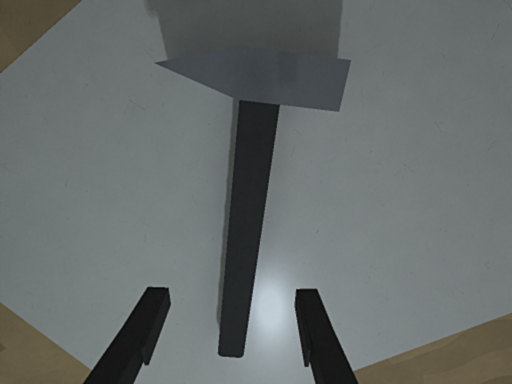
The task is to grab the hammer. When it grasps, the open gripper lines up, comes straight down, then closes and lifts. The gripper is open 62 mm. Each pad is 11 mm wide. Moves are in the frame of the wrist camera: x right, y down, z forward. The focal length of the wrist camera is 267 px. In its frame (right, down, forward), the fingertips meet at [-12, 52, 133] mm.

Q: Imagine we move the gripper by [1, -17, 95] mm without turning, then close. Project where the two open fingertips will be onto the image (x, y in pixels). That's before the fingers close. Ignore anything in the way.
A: [207, 231] and [279, 232]

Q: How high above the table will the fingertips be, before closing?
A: 12 mm

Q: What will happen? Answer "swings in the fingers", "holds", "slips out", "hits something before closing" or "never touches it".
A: swings in the fingers

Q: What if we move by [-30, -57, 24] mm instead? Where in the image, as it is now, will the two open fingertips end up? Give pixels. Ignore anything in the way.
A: [132, 182] and [238, 183]

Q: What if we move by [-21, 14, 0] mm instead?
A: [128, 323] and [253, 325]

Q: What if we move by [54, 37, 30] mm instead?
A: [274, 337] and [376, 338]

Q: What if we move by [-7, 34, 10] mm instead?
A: [162, 351] and [278, 352]
